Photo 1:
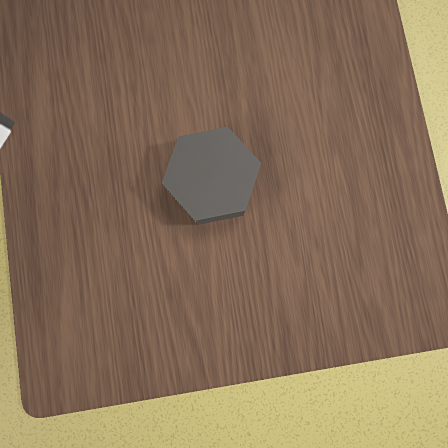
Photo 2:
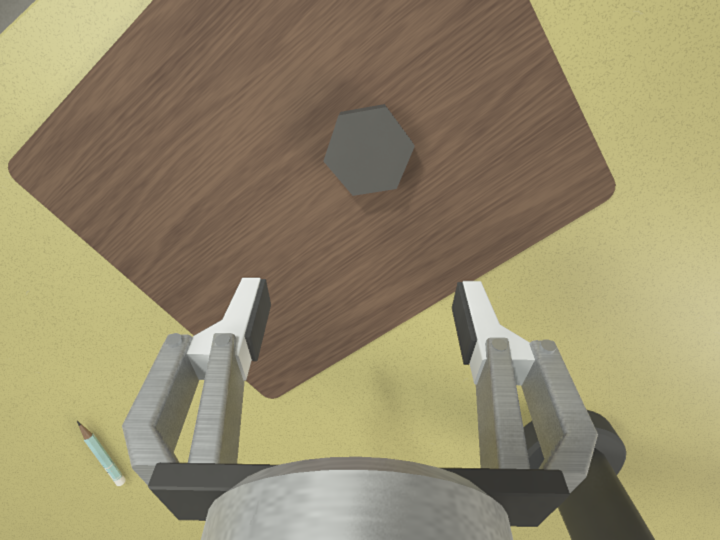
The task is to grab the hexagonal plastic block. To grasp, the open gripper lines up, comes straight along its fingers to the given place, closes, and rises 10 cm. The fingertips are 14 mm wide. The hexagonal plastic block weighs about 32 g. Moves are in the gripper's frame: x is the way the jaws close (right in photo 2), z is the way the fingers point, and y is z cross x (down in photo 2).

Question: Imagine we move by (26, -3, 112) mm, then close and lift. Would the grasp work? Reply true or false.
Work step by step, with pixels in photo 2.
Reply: Open fingertips: (347, 152) and (468, 154)
Their height above the table: 13 mm
Way in: a finger hits the hexagonal plastic block at (342, 171).
Answer: false

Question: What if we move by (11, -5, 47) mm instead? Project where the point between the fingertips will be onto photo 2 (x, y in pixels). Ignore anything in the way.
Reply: (385, 213)

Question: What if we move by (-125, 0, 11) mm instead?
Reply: (53, 268)
